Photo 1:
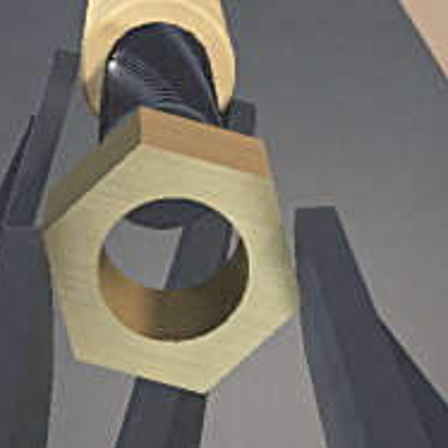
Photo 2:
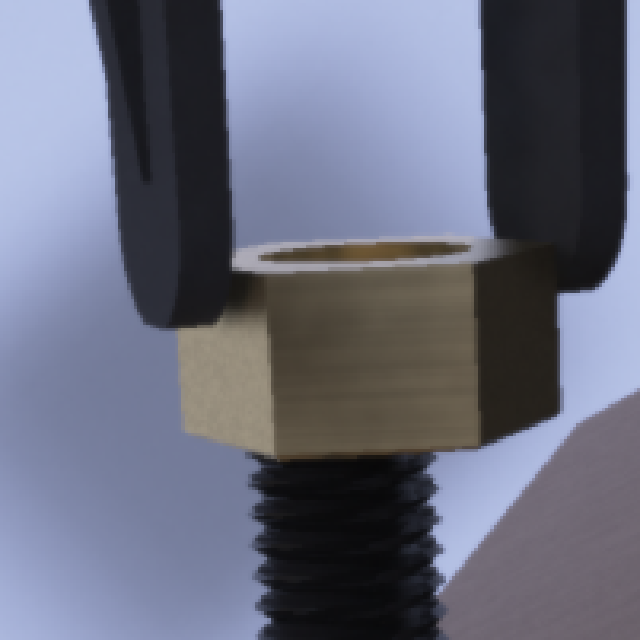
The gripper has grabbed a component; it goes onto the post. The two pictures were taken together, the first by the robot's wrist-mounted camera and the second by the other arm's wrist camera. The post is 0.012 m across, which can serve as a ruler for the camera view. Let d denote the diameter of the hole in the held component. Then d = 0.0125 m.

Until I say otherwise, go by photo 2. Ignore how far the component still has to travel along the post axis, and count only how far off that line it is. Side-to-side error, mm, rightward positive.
2.0 mm
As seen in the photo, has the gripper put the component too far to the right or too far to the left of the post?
It has put it too far to the right.
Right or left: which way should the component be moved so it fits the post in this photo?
left
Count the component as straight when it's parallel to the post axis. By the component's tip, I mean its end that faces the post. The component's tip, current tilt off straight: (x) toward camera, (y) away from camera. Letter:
y
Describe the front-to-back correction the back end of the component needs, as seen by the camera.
Leaning away from the camera
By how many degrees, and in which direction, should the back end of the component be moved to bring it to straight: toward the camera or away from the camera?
2.4°, away from the camera
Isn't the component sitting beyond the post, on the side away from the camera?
No
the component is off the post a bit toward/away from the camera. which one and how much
toward, 4.5 mm
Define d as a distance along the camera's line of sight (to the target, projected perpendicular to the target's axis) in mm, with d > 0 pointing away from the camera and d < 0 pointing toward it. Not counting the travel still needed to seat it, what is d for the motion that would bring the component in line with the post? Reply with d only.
4.5
